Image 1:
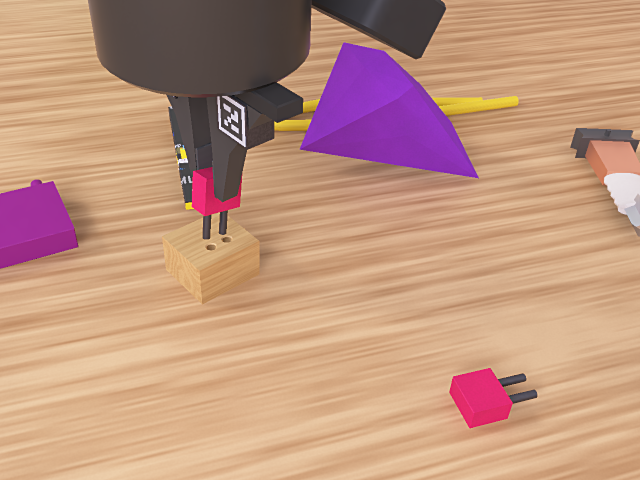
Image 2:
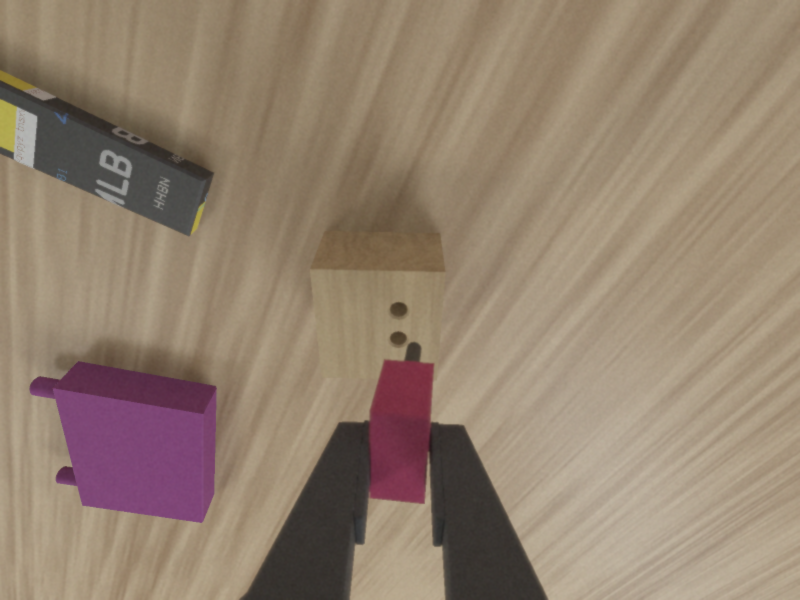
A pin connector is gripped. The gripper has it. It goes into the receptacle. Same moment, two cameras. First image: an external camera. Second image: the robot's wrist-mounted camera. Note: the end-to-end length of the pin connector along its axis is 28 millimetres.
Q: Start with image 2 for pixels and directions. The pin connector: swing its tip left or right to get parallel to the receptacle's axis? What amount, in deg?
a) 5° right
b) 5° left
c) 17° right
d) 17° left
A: b

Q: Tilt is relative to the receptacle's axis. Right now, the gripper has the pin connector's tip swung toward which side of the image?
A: Right

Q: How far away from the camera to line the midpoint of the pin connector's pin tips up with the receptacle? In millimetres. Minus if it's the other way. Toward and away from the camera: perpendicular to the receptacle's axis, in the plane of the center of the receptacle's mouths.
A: -4.3

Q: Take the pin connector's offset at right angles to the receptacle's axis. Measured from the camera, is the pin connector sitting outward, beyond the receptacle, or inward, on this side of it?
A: Outward

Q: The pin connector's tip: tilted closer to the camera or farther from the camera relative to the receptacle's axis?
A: farther

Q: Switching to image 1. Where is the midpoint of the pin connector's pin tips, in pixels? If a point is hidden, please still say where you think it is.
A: x=214, y=235

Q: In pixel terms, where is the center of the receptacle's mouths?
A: x=219, y=242

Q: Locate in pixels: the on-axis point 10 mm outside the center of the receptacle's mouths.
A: x=218, y=224

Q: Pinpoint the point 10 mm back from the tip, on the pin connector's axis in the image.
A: x=215, y=213

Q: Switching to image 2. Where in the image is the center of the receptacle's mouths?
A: x=398, y=325

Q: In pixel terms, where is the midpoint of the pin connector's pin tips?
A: x=413, y=365

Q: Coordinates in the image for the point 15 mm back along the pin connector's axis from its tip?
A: x=406, y=407

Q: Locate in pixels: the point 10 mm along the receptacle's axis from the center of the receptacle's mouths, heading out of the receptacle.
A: x=397, y=354

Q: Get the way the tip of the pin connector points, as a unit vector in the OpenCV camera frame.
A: [0.11, -0.37, 0.92]

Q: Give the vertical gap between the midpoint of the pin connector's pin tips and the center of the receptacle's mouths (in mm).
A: 8.3

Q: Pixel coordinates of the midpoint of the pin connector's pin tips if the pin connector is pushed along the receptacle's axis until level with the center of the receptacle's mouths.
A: x=413, y=340

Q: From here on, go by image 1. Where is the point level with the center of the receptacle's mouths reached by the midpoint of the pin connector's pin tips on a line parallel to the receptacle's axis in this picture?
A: x=215, y=250
